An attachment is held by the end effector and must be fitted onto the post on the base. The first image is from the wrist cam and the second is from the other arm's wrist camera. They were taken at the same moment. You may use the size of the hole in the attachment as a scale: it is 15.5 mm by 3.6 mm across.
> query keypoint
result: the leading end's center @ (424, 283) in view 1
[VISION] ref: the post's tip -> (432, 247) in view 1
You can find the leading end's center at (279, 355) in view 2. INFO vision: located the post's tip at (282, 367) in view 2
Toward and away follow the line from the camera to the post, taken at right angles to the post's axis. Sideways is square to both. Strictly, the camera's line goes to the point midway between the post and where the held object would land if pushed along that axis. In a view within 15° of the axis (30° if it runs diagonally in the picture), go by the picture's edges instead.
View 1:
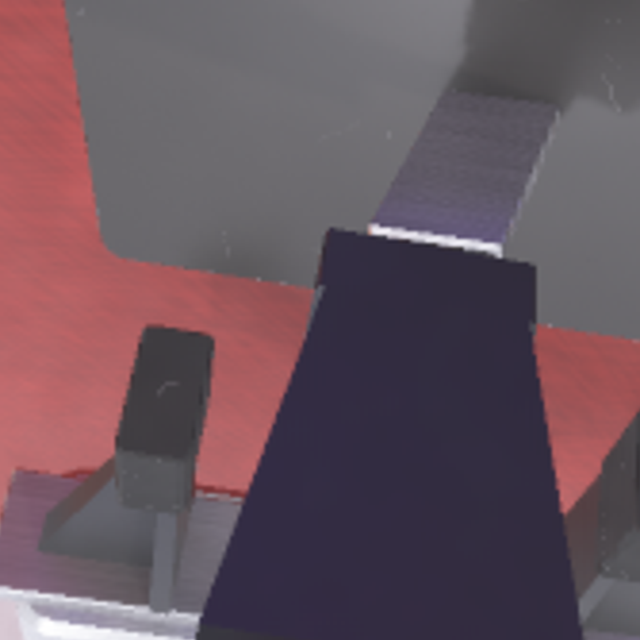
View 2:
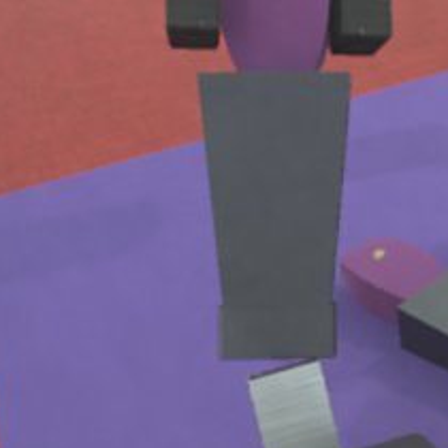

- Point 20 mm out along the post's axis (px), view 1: (370, 376)
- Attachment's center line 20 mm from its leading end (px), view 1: (411, 415)
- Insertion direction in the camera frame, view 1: [0.22, -0.47, 0.85]
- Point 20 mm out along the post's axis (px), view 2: (257, 267)
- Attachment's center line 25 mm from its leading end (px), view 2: (278, 225)
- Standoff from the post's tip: 3 mm
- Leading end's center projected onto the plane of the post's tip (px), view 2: (283, 369)
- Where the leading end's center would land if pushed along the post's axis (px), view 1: (432, 266)
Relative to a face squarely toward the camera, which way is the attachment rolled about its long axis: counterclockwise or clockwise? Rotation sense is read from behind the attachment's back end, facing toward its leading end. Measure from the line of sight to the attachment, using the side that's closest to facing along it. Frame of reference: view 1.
Clockwise
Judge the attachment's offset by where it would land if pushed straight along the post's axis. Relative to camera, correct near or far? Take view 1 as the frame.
Near
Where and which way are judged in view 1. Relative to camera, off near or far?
Far
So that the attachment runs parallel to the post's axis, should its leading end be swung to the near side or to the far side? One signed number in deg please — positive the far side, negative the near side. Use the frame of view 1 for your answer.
-6.9
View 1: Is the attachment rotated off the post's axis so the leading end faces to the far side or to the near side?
Far side
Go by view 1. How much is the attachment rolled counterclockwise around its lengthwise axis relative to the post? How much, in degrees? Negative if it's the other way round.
-11.9
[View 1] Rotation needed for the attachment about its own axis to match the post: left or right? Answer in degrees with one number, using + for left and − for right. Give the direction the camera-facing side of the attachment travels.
11.9
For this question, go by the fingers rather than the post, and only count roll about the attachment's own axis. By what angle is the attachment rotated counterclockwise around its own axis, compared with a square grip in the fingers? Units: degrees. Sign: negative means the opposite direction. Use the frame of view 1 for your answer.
-11.9
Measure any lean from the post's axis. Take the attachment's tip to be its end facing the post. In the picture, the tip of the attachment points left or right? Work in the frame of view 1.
left
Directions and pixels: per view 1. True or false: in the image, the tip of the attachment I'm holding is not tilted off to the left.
False
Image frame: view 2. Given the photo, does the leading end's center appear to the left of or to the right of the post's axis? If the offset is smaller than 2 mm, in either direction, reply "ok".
ok
